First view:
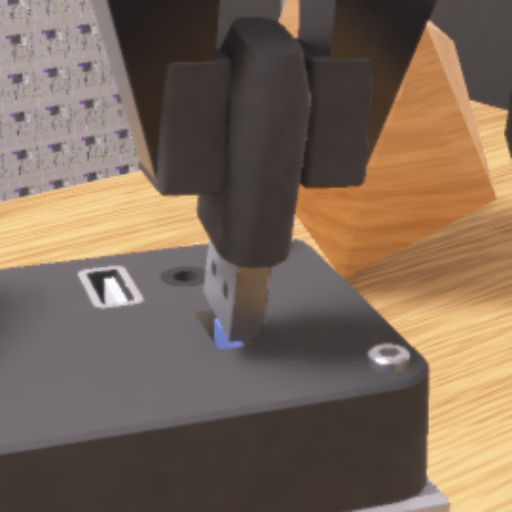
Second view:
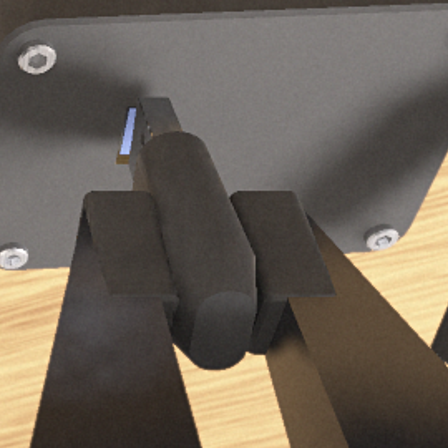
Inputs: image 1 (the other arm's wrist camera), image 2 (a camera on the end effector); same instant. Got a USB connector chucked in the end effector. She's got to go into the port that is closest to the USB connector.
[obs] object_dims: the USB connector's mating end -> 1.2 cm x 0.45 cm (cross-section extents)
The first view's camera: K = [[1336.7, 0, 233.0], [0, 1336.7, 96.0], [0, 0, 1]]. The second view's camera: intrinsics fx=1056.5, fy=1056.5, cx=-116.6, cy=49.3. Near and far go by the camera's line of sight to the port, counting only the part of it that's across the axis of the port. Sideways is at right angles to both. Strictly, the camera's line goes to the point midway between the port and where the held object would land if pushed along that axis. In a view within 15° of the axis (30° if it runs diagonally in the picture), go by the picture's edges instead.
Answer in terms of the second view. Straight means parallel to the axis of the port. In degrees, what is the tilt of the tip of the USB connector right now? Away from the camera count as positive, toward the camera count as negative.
+11°

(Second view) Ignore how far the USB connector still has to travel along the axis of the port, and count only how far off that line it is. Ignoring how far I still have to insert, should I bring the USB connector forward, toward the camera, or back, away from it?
I should bring it back.

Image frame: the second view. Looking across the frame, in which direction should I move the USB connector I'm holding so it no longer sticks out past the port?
To the left.

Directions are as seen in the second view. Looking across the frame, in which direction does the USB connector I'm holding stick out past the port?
To the right.

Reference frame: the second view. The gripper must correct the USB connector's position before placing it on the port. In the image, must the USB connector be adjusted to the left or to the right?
To the left
